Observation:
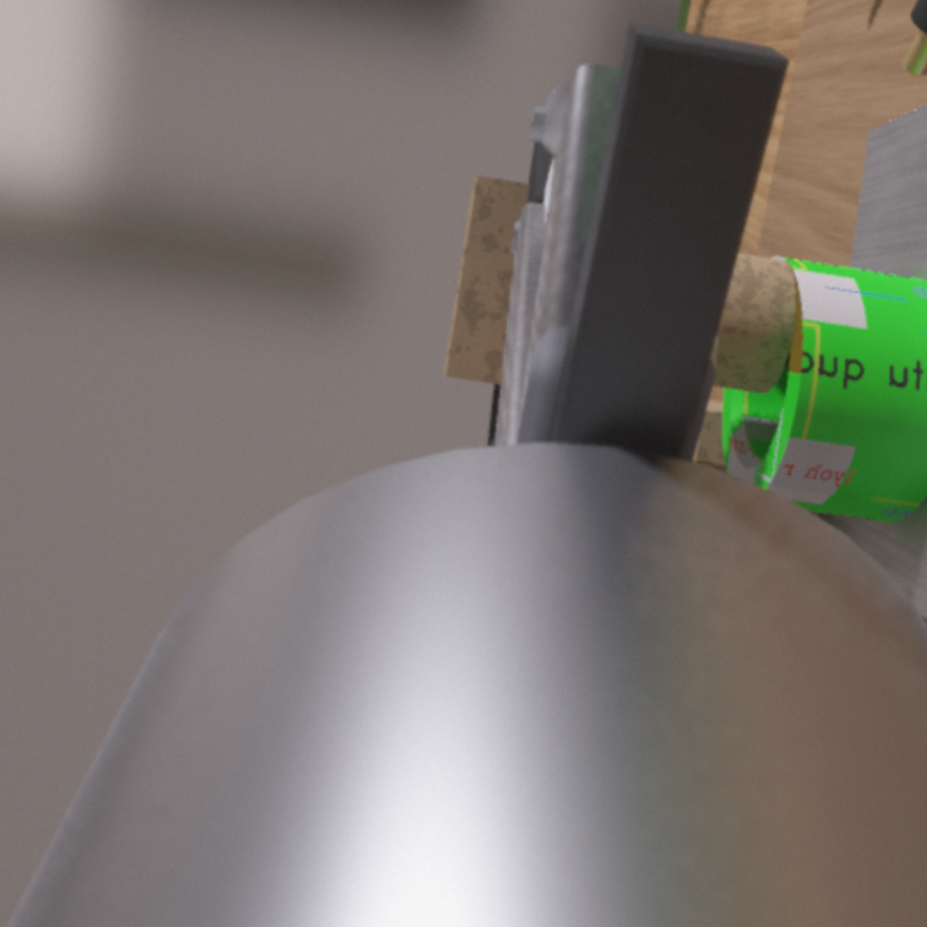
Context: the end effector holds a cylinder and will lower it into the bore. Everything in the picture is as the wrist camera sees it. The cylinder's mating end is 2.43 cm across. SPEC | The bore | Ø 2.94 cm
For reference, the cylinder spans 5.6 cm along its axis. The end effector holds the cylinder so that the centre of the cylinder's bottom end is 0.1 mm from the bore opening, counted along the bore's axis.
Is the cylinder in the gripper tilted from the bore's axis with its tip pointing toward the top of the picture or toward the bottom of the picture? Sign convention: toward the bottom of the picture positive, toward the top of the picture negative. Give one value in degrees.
0.0
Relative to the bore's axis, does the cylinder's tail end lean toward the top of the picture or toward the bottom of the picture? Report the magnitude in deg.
0.0°
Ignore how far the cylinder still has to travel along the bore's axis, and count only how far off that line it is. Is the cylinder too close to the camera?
Yes.
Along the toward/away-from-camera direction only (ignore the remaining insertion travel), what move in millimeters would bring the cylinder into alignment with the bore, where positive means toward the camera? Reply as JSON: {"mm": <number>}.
{"mm": -4.0}
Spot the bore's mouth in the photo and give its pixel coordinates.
(758, 377)
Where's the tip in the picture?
(771, 326)
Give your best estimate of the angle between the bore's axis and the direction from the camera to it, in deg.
73.0
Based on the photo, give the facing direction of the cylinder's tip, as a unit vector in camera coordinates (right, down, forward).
[0.99, 0.15, 0.06]
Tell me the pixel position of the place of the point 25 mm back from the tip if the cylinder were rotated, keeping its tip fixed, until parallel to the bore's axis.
(635, 305)
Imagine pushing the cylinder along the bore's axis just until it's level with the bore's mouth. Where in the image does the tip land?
(772, 326)
